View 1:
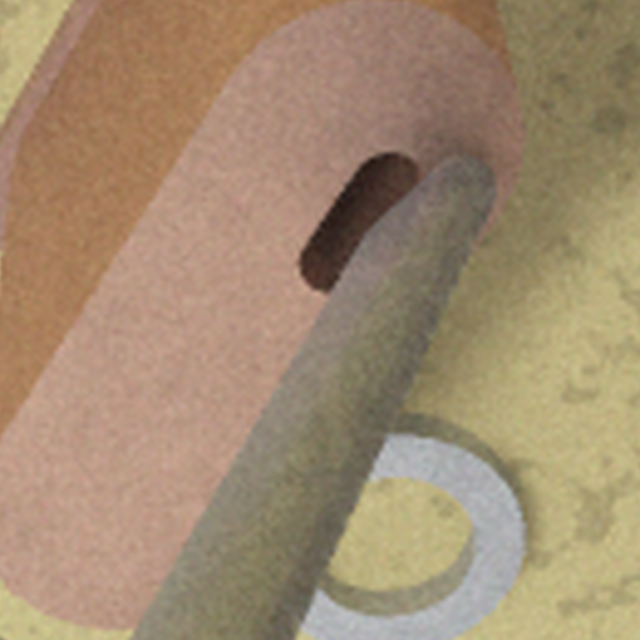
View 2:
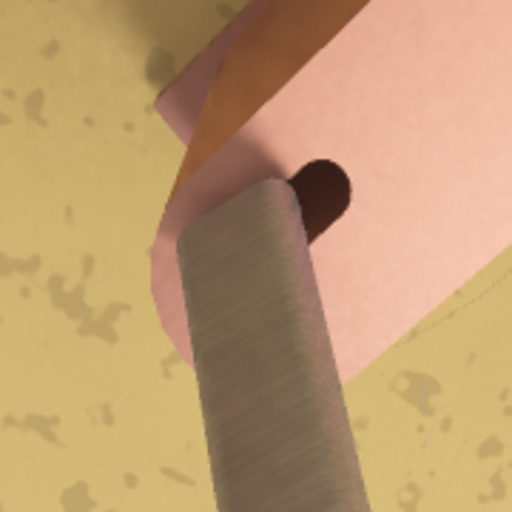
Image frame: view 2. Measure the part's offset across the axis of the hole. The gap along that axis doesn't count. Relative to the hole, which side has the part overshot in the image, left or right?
Left

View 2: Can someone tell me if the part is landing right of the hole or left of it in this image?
It's landing left of it.

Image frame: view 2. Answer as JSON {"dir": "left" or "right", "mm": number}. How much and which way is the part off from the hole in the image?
{"dir": "left", "mm": 4.4}

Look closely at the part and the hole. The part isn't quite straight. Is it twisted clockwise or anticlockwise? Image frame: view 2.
clockwise

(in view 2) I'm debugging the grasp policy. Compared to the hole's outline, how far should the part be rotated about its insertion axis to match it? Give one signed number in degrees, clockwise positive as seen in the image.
-12°

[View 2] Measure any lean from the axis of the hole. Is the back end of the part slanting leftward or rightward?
It slants rightward.

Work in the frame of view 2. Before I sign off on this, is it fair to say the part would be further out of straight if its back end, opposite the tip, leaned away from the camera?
Yes

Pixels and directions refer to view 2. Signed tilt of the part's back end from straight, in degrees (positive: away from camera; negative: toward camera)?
+11°
